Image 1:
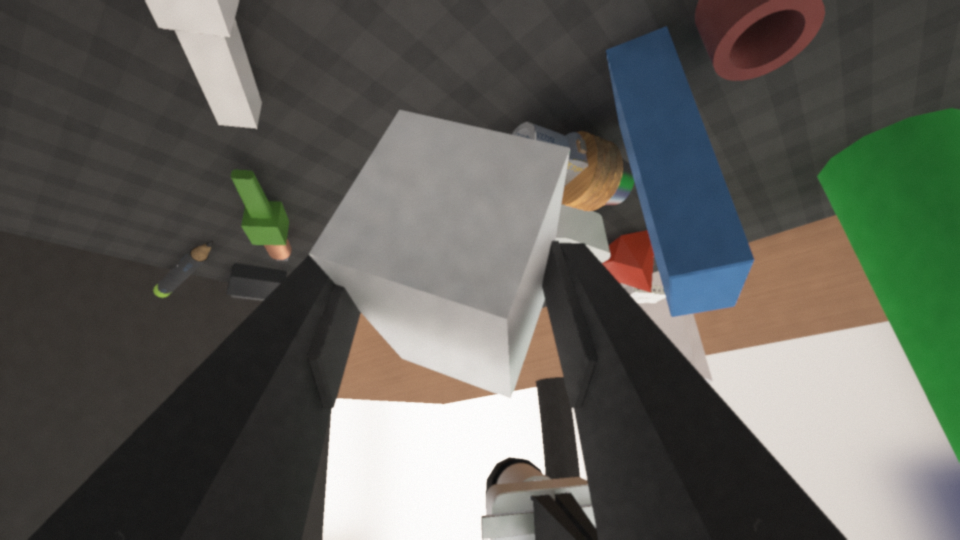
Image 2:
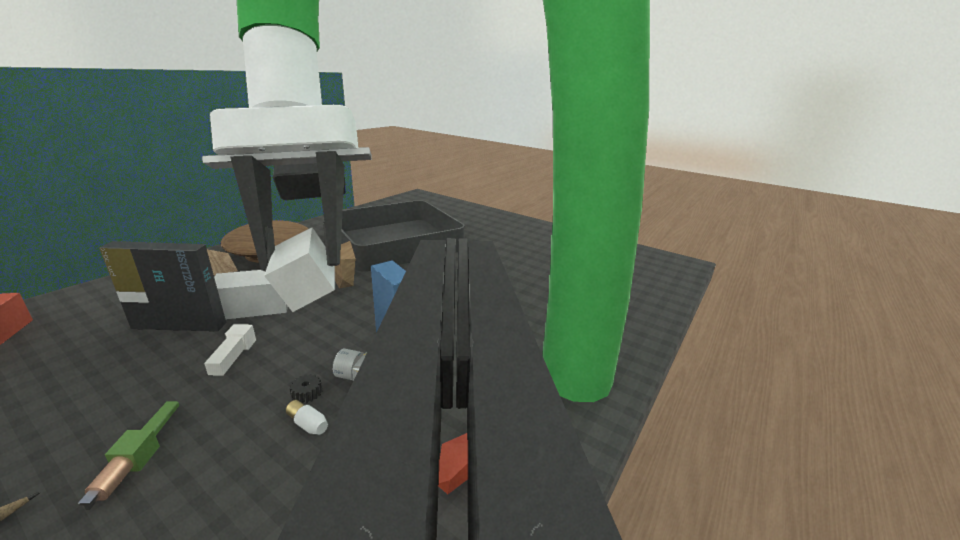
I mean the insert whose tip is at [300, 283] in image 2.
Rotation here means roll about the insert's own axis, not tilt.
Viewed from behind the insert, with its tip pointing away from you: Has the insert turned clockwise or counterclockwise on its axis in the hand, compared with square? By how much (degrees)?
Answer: Clockwise, 22 degrees
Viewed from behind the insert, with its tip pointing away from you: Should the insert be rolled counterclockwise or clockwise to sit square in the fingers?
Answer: Counterclockwise
